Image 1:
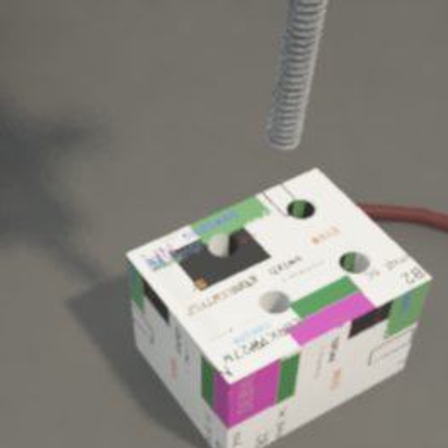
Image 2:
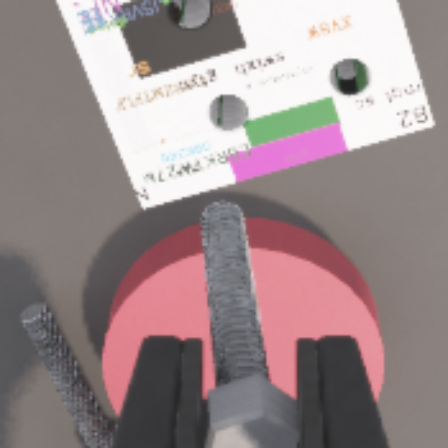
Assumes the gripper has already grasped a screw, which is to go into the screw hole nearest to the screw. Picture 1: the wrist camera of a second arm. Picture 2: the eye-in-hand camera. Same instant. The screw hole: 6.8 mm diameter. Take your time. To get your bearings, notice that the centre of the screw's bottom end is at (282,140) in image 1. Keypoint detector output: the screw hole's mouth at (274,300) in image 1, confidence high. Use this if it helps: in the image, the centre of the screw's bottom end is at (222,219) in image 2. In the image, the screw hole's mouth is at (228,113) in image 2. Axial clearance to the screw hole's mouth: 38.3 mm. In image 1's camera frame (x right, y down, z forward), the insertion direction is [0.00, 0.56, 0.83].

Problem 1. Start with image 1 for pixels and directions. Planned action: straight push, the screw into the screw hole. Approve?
Not yet. Swing the screw's back end 4° left and 3° toward the camera, pivoting on its tip. Move the screw 1.3 mm right and 3.3 mm toward the camera. Then guide it straight in.
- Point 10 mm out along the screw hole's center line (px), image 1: (277,267)
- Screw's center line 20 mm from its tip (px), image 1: (302,31)
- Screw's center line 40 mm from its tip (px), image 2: (248,425)
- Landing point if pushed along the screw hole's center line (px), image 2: (227,93)
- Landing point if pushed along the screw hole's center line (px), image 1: (269,288)
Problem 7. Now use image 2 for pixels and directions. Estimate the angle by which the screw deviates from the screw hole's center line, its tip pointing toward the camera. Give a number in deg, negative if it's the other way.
-1
